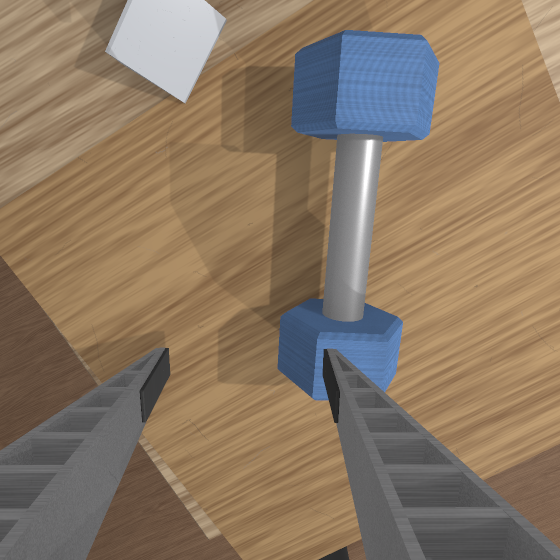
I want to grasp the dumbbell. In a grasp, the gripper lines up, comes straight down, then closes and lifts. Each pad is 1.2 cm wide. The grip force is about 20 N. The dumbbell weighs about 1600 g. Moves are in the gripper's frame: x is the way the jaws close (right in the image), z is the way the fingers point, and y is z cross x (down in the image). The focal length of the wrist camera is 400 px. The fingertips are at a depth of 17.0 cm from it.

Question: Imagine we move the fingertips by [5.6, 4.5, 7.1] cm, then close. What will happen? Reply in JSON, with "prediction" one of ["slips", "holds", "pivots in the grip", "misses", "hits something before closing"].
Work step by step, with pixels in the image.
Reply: Open fingertips: [290, 376] and [393, 377]
Their height above the table: 2.9 cm
Way in: a finger hits the dumbbell at [292, 381].
Answer: {"prediction": "hits something before closing"}

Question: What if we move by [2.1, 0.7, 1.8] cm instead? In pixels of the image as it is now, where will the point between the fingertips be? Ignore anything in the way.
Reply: [292, 357]

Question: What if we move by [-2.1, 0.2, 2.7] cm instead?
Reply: [206, 339]

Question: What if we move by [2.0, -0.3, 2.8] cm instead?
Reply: [290, 329]

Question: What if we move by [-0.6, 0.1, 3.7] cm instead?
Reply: [239, 331]

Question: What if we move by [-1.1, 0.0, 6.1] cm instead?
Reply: [234, 313]

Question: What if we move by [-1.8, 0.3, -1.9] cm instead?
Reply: [196, 392]
